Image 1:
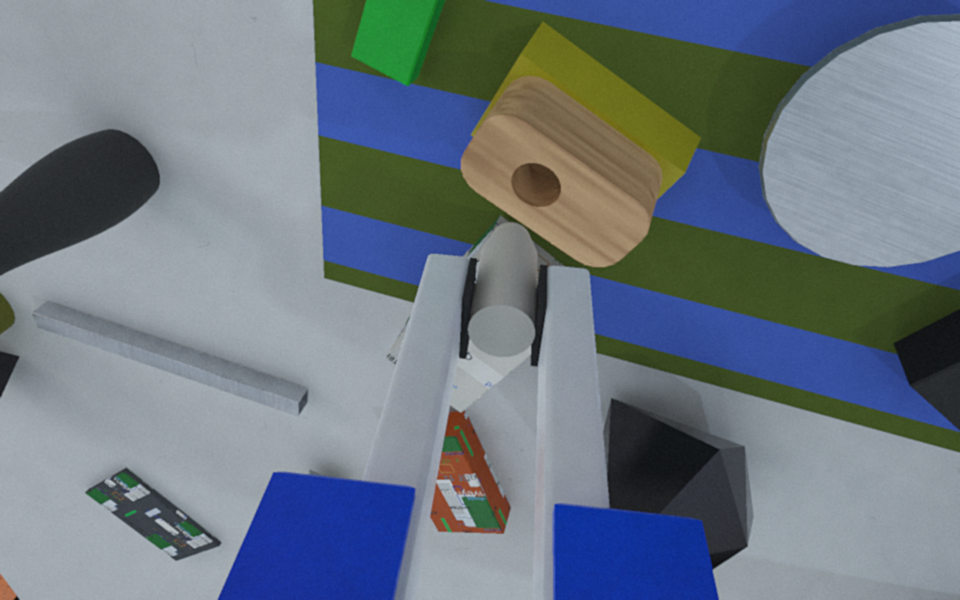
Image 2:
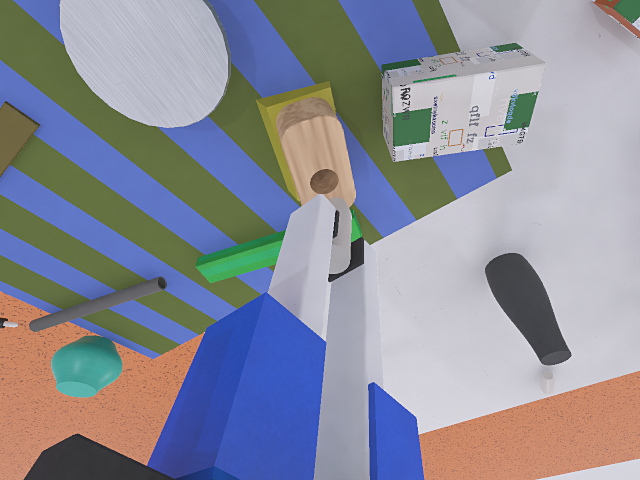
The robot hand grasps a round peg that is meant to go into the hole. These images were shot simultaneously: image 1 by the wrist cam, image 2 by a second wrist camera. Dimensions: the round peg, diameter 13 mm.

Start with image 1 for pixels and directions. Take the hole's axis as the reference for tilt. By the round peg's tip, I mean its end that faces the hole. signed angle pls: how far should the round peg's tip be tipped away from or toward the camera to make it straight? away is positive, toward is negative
-14°
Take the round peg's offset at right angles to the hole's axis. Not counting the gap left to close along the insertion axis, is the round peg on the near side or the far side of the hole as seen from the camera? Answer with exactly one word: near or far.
far
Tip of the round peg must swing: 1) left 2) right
2
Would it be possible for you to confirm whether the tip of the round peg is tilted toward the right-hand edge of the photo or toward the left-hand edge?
It is tilted toward the left-hand edge.
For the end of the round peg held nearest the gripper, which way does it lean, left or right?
right
